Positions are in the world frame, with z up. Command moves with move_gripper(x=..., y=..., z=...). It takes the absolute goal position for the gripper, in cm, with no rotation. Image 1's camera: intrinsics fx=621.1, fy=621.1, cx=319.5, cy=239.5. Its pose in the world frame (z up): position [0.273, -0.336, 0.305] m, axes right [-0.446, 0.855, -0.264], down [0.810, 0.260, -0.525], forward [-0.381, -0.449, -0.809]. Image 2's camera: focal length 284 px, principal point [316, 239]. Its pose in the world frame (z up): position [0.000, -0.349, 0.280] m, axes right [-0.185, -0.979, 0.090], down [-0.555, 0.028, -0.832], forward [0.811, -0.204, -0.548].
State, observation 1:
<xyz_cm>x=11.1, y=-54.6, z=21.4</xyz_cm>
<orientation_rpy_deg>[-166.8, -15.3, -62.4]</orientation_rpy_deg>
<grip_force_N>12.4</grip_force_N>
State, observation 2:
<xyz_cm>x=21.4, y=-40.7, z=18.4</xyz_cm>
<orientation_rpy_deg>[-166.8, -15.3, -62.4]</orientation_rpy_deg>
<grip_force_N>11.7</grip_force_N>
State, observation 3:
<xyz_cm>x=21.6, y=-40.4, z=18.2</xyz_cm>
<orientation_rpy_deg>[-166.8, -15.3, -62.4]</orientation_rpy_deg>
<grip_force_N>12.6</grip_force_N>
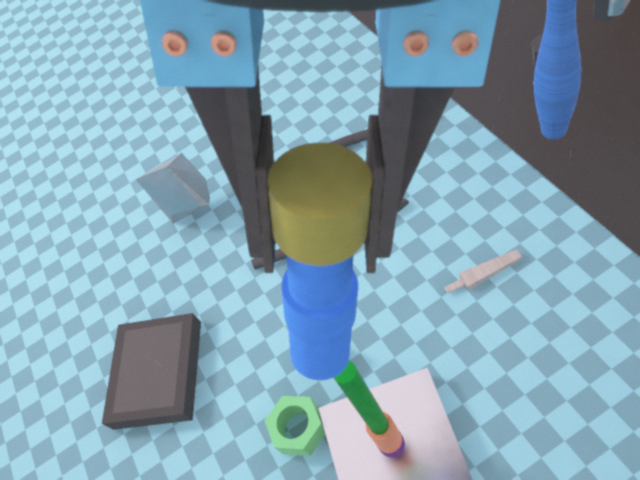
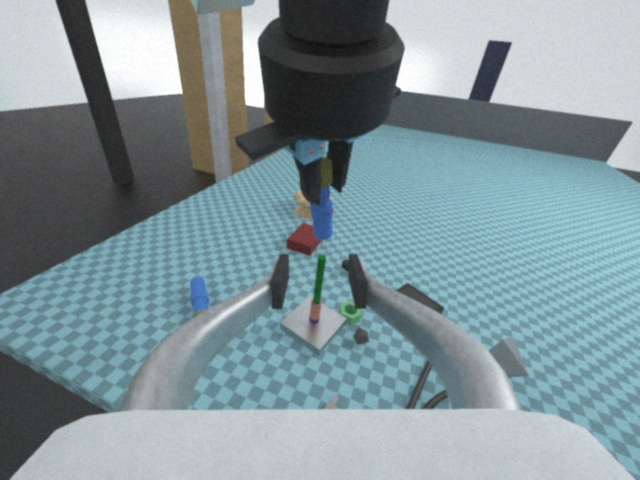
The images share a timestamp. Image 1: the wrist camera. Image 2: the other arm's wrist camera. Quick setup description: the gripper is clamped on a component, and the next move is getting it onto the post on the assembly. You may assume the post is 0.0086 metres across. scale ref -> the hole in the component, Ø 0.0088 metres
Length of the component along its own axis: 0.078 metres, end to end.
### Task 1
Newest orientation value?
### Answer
[-166.8, -15.3, -62.4]

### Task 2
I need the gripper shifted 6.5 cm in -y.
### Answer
move_gripper(x=21.6, y=-46.9, z=18.2)
